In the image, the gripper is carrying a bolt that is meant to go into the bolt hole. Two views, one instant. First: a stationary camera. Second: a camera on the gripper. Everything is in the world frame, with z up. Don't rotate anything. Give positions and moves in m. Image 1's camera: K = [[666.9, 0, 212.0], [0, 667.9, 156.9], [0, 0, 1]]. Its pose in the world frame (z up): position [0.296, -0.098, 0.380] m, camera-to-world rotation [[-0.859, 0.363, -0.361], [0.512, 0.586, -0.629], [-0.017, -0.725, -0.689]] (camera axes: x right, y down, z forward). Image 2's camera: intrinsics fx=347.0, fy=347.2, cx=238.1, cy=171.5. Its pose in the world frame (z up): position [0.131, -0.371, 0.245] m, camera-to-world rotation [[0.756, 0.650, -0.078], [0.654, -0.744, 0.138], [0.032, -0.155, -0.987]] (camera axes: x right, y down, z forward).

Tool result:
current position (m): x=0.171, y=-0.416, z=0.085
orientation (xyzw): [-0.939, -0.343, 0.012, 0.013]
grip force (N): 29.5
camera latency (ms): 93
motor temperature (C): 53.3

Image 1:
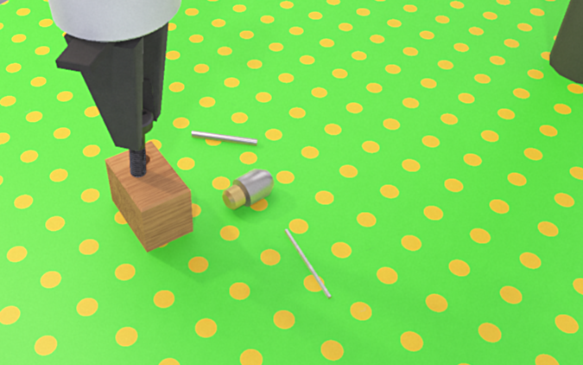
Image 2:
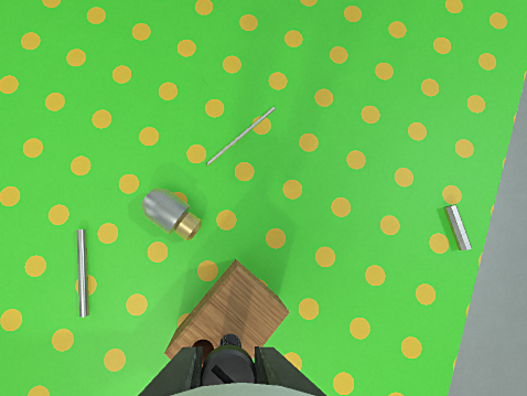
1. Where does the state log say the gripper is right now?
x=0.171, y=-0.416, z=0.085
